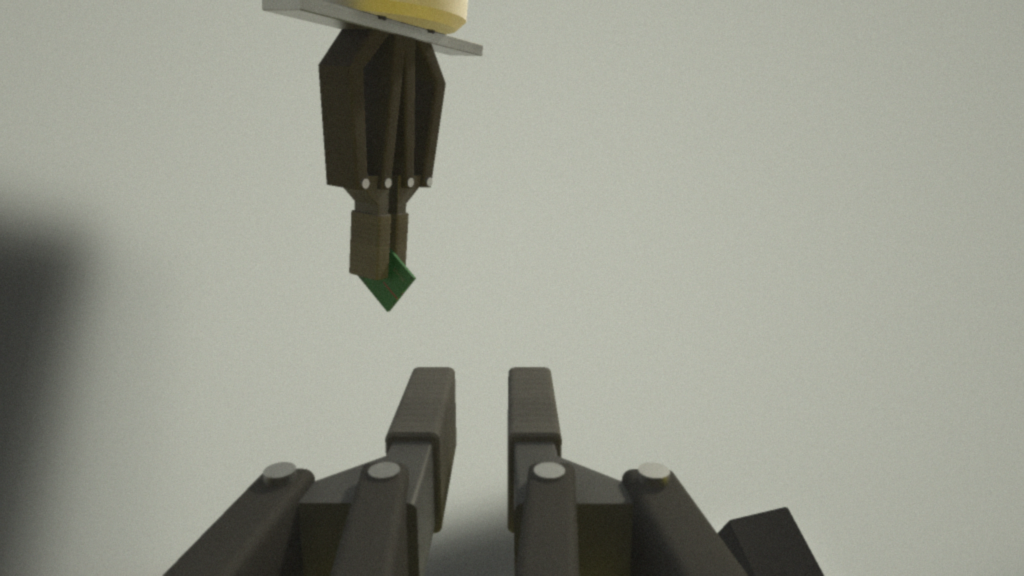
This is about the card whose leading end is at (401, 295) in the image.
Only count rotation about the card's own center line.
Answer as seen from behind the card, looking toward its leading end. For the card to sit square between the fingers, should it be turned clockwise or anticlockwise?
clockwise
